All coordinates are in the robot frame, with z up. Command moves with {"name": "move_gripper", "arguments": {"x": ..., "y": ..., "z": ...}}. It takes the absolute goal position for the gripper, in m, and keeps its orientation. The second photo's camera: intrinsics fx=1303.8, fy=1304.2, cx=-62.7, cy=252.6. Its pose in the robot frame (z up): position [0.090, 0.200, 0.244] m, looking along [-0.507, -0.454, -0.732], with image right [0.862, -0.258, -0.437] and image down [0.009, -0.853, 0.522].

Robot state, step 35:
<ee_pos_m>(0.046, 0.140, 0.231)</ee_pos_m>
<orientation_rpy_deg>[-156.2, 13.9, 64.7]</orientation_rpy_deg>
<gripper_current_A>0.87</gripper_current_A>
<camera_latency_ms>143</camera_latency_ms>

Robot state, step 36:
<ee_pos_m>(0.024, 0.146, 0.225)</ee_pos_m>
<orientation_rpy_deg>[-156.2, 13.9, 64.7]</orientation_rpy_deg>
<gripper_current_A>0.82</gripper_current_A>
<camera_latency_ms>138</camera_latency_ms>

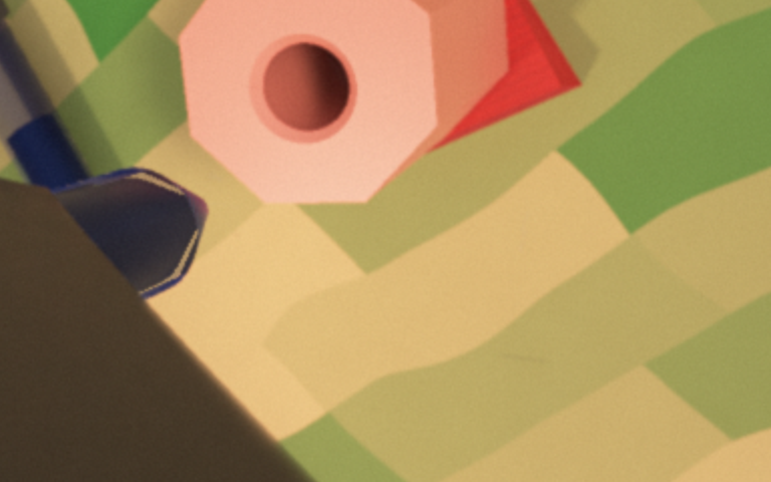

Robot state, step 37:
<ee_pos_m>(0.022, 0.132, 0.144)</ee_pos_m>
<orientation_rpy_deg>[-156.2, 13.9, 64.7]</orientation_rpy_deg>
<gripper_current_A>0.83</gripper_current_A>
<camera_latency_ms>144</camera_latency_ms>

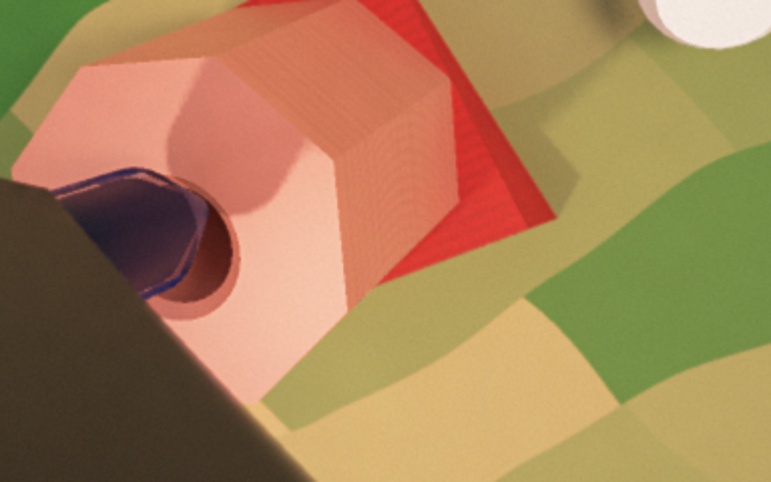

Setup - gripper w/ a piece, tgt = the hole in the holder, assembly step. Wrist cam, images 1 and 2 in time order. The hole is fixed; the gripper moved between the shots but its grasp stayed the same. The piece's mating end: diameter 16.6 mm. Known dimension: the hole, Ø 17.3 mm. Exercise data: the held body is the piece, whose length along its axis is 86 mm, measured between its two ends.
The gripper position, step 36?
(0.024, 0.146, 0.225)

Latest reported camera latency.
144 ms

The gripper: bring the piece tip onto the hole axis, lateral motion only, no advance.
{"name": "move_gripper", "arguments": {"x": 0.017, "y": 0.126, "z": 0.145}}
